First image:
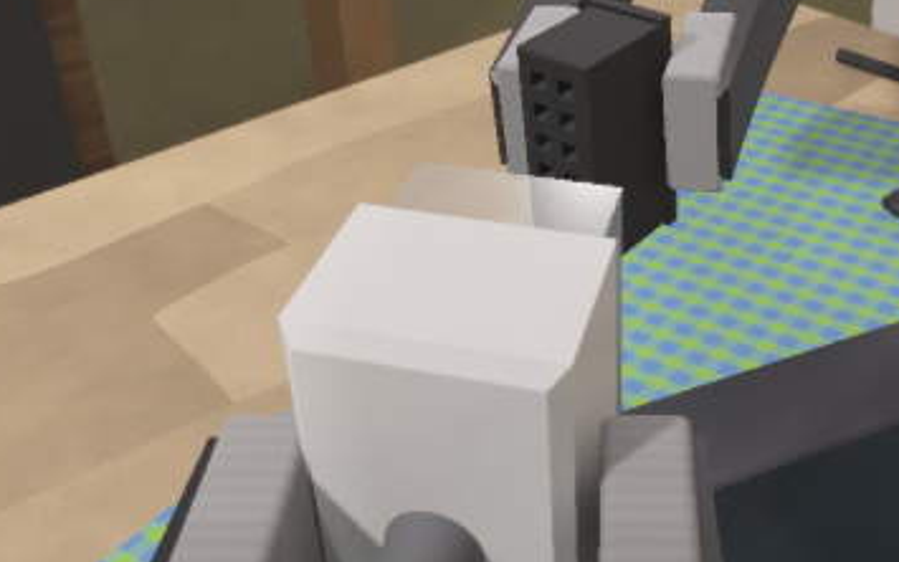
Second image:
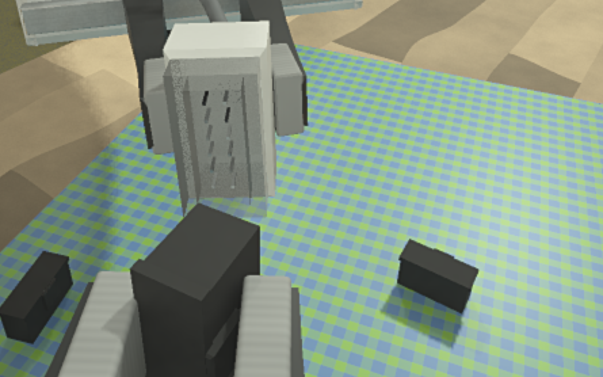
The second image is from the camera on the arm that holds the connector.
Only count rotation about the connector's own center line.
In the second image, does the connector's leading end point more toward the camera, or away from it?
Away
